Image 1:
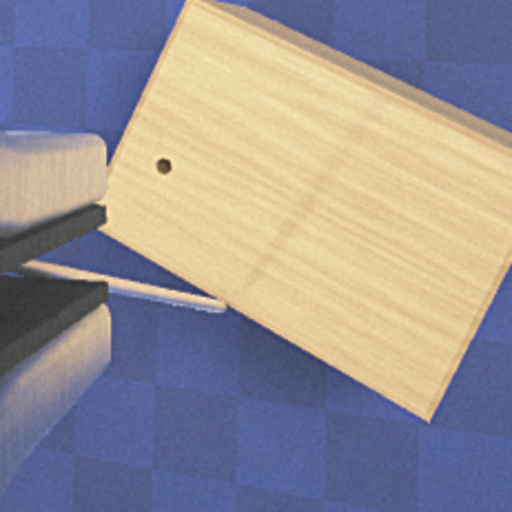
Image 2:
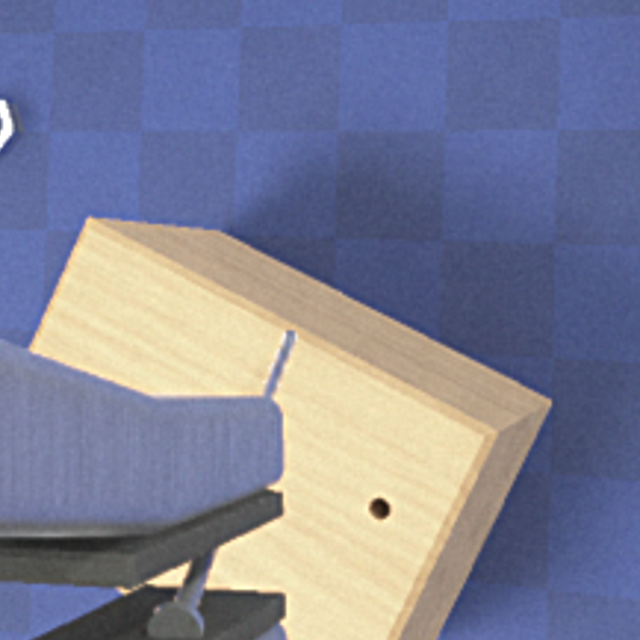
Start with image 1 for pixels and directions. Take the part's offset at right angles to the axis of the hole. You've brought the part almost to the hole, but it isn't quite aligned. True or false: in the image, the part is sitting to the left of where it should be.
False
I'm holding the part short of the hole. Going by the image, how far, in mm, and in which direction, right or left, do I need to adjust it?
11 mm, left
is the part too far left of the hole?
no
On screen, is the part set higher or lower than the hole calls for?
lower
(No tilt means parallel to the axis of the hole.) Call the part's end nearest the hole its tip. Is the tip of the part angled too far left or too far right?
Too far right
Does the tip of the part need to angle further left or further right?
Further left
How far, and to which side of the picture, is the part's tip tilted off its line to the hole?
10° to the right
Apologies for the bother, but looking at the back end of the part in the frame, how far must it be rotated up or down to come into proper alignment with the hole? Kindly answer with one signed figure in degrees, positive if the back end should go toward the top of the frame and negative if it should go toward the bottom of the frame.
-15°
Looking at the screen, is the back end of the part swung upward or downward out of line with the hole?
upward
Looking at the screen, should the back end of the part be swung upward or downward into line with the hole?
downward
